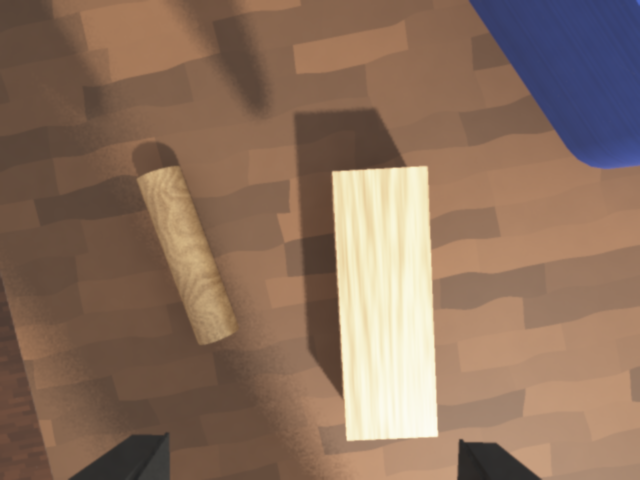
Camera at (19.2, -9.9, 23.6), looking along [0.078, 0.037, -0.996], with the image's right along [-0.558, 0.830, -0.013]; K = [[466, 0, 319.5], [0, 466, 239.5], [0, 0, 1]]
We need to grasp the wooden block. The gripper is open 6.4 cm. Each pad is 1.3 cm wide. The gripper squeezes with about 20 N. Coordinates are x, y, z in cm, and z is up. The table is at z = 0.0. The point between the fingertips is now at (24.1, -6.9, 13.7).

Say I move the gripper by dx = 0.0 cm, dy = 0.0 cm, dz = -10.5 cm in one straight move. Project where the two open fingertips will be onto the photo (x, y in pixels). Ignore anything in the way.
(248, 329) and (391, 332)

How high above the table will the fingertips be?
3.3 cm

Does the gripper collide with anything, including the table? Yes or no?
Yes
